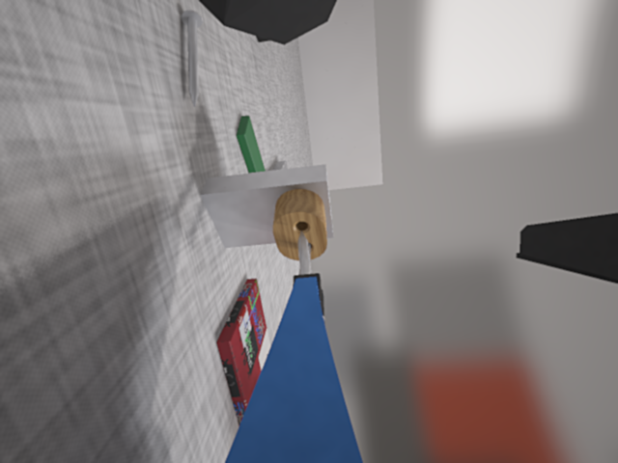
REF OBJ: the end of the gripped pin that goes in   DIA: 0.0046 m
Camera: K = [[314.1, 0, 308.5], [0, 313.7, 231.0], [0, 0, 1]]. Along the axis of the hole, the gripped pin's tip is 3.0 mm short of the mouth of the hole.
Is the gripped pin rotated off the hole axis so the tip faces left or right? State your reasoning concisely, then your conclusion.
Tip at [301, 231]
20 mm back along its center line: [304, 263]
If it were straight, that would be at [300, 263]
The difference has a component of 4.1 px right
At about 2.34 px/mm, that's 4.1 / 2.34 = 1.8 mm
Its rear end leans asin(1.8 / 20) = 5° that way, so its tip points left
Final answer: Left
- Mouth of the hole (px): [301, 227]
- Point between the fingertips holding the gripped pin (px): [308, 285]
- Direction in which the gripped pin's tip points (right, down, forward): [-0.09, -0.68, 0.73]
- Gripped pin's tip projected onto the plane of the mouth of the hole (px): [301, 227]
